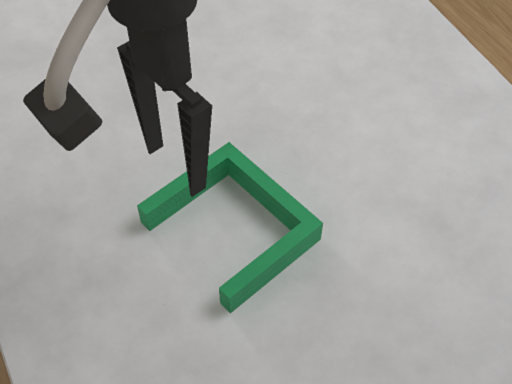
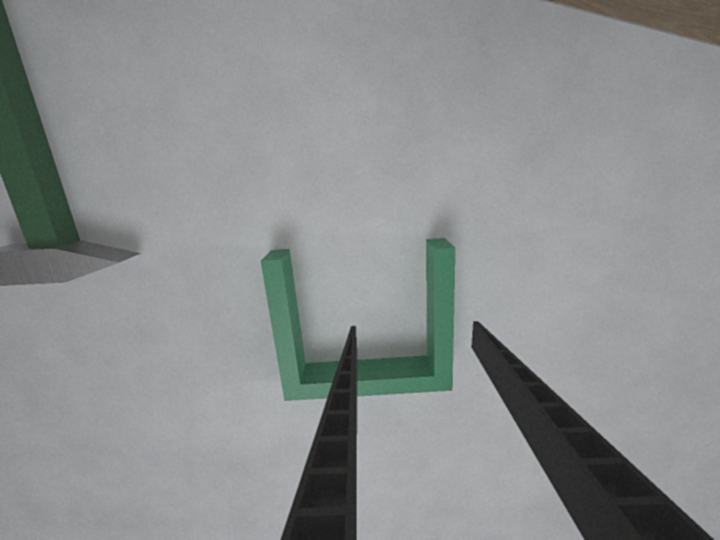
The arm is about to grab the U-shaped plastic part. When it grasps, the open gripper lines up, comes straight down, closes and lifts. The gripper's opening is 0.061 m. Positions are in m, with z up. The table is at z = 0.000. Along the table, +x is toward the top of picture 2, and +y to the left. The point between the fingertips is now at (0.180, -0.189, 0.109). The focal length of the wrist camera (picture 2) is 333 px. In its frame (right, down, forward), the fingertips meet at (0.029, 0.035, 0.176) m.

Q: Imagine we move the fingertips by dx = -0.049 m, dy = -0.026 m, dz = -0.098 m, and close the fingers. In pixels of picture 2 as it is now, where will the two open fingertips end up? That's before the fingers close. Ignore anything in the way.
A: (387, 330) and (459, 327)

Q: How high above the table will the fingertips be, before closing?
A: 0.010 m

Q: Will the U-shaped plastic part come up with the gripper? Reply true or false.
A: true

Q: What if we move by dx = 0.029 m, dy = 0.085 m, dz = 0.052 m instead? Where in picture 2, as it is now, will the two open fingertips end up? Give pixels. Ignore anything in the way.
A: (116, 341) and (288, 335)

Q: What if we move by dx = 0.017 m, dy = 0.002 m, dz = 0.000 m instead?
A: (352, 309) and (470, 304)
